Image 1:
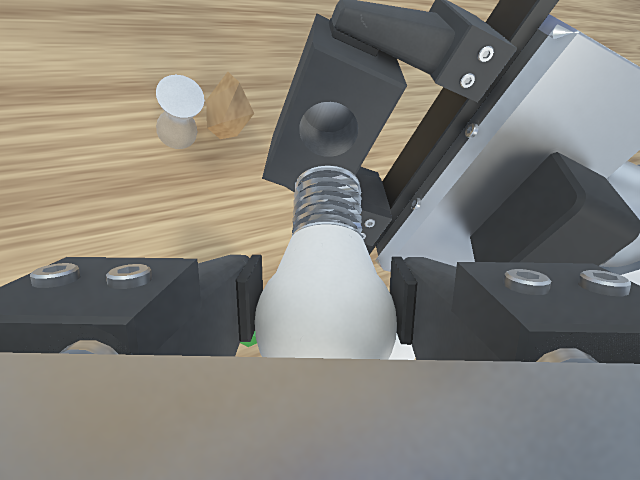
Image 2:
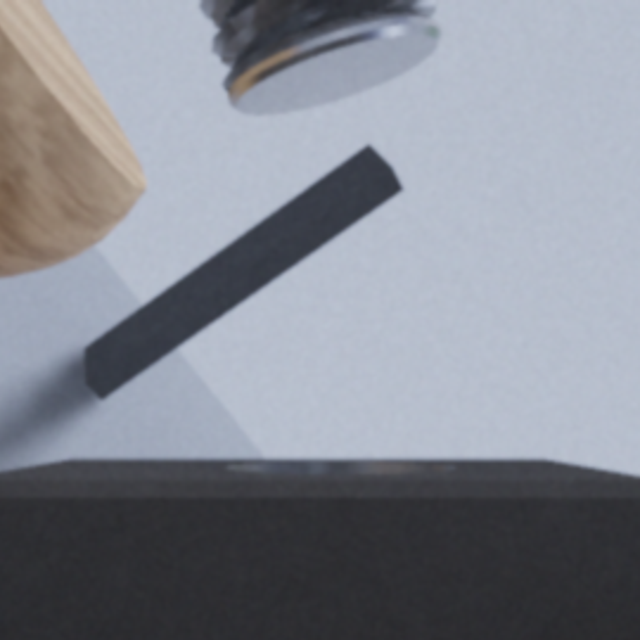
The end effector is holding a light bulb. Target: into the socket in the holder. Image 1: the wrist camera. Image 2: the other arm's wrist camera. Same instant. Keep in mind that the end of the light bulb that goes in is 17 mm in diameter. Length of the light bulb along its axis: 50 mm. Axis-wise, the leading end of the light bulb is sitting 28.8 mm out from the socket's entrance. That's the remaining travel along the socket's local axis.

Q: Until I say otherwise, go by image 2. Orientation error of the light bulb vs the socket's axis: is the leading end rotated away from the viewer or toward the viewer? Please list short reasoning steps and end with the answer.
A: If it were straight, the light bulb would be seen about 110° from end-on
It's seen about 102° from end-on
Its back end leans 110 - 102 = 8° toward the viewer, so its leading end points away from the viewer
Answer: away
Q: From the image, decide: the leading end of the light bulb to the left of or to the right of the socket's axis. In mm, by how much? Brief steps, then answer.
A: Leading end at [335, 78], socket at [340, 466]
Gap along the axis ≈ 28.8 mm
Pushed straight in, it lands at [334, 466]
Its miss has a component of 6.3 px to the left
Scale that way ≈ 12.46 px/mm
Offset = 6.3 / 12.46 = 0.5 mm
Answer: left, 0.5 mm
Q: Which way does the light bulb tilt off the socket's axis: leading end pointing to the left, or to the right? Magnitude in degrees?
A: right, 15°
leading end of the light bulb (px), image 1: [327, 185]
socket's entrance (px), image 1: [328, 130]
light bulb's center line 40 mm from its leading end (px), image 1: [325, 343]
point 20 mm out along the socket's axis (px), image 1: [328, 165]
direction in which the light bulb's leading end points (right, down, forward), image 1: [0.02, -0.87, 0.50]
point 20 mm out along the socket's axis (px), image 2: [341, 203]
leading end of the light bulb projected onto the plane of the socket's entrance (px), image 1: [328, 132]
